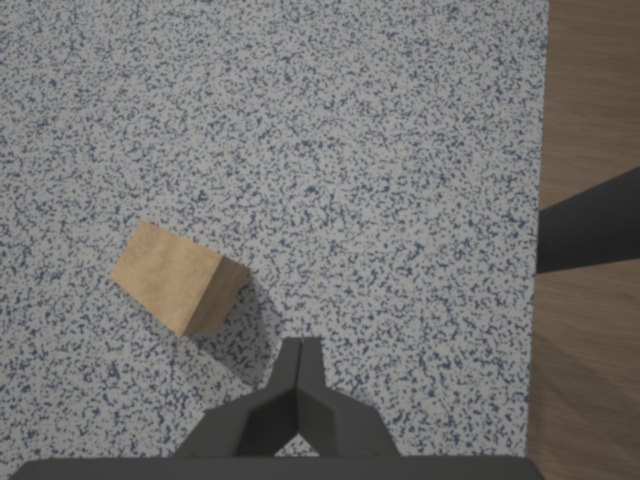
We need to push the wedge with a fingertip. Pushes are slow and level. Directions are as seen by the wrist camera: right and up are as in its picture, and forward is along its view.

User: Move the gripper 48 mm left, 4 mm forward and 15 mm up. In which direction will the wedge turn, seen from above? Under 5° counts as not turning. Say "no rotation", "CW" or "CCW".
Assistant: CW

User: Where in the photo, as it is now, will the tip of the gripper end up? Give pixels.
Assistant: (182, 317)

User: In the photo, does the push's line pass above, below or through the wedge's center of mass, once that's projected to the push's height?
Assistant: Below it
